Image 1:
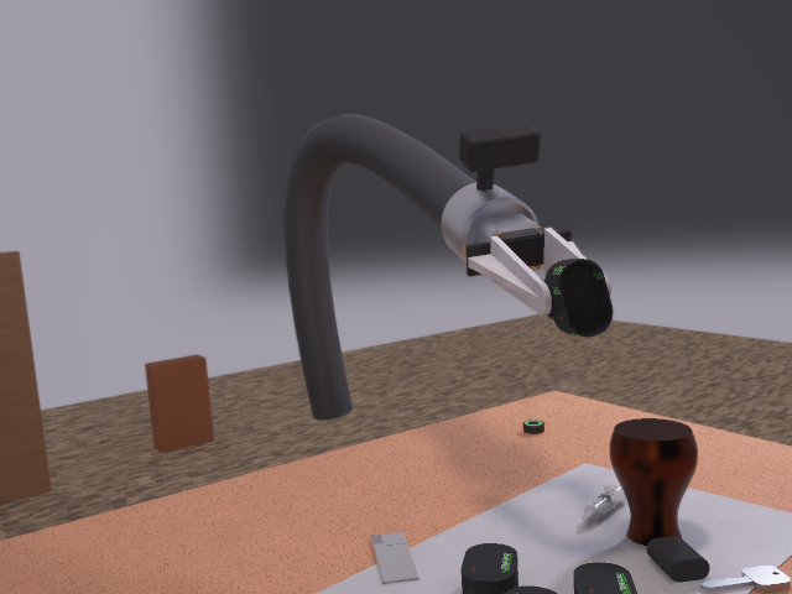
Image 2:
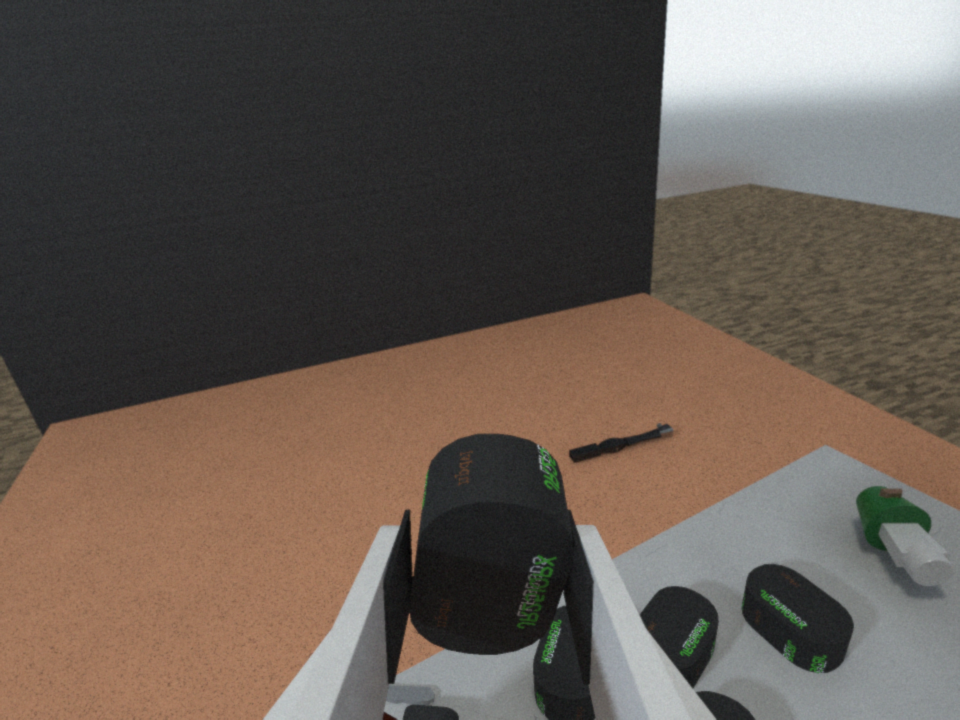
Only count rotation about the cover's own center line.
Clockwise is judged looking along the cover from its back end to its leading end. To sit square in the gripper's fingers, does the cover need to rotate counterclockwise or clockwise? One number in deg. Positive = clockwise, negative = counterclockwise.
-8.7
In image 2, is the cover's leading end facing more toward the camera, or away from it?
Away
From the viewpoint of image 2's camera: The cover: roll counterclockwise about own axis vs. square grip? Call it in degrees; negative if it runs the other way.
-8.7
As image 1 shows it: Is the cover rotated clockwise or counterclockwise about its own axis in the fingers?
Counterclockwise
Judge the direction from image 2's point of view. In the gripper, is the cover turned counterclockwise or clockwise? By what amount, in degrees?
Clockwise, 8.7 degrees
